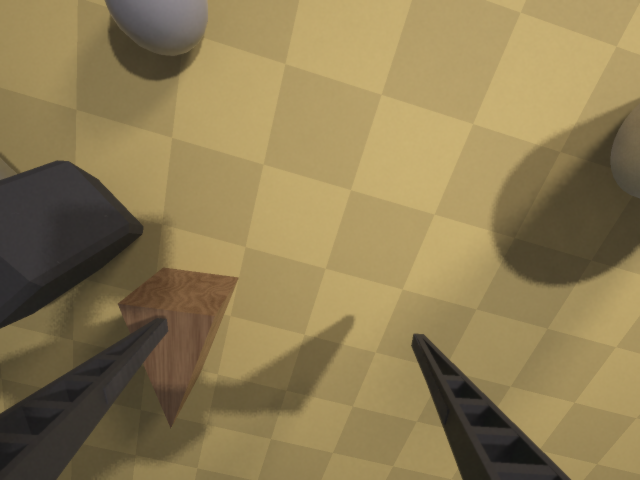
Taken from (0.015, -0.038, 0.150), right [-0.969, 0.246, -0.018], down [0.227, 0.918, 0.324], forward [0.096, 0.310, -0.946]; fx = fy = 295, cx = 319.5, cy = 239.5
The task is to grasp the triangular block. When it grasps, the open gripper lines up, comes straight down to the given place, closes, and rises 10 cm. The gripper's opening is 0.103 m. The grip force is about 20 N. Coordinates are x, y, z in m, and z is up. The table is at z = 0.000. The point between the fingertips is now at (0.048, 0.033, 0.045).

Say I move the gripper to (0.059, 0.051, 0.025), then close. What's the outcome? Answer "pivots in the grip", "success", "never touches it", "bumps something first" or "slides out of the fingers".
bumps something first

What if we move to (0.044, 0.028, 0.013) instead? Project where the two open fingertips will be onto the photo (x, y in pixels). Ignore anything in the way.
(201, 278) and (400, 290)

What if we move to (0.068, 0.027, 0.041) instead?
(123, 315) and (361, 330)
